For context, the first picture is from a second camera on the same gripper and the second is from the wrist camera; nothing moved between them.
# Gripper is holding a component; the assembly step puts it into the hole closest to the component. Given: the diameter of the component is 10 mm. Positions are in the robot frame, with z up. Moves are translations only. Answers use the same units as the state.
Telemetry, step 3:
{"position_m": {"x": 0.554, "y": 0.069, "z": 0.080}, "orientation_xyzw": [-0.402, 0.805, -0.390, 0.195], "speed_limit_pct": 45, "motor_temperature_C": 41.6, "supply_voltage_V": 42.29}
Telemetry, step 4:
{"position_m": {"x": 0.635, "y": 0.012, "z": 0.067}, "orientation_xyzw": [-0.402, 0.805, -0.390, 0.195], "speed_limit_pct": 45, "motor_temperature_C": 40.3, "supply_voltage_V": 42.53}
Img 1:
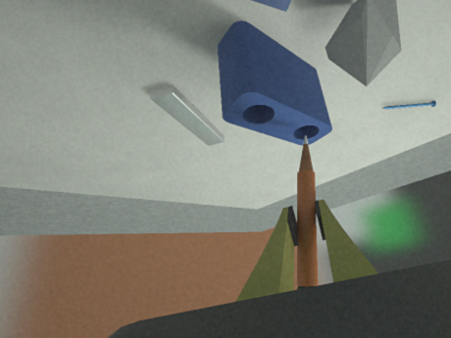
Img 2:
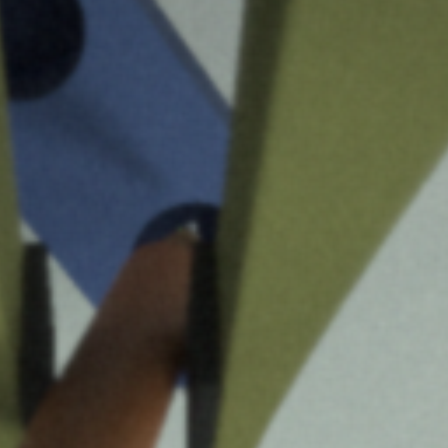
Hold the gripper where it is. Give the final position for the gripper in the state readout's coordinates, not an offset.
{"x": 0.635, "y": 0.012, "z": 0.067}
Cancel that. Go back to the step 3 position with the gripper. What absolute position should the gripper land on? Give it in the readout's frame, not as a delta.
{"x": 0.554, "y": 0.069, "z": 0.080}
